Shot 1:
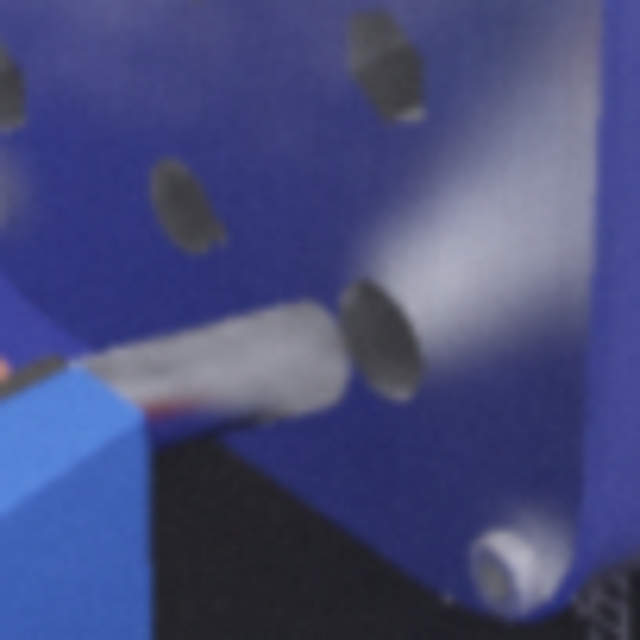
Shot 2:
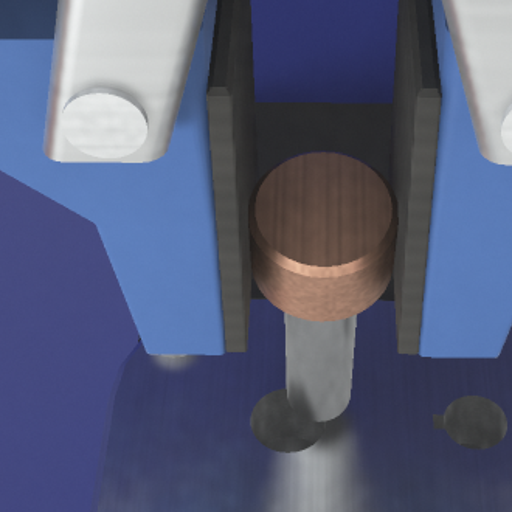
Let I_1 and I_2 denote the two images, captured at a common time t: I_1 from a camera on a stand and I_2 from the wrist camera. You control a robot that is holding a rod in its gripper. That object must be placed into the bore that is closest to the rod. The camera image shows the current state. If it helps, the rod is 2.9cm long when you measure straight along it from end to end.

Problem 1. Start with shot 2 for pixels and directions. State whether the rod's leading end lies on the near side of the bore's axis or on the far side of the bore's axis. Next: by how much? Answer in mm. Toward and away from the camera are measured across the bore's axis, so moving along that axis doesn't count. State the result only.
1 mm to the far side
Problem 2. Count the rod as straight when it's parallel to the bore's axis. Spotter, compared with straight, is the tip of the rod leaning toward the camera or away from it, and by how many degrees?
Away from the camera, 10°
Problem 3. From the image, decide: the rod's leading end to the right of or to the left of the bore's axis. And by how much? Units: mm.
3 mm right
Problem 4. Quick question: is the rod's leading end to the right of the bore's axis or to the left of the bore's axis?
right
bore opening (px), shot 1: (380, 339)
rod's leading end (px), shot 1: (312, 354)
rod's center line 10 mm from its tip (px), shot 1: (164, 394)
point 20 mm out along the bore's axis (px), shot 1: (78, 483)
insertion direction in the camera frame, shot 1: [0.80, -0.33, 0.50]
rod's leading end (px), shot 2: (318, 391)
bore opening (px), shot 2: (288, 419)
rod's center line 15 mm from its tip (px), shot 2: (320, 306)
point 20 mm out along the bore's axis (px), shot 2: (284, 266)
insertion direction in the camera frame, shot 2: [0.01, 0.72, 0.69]
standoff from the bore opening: 2 mm
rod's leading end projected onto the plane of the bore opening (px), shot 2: (318, 407)
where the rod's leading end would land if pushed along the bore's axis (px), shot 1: (347, 337)
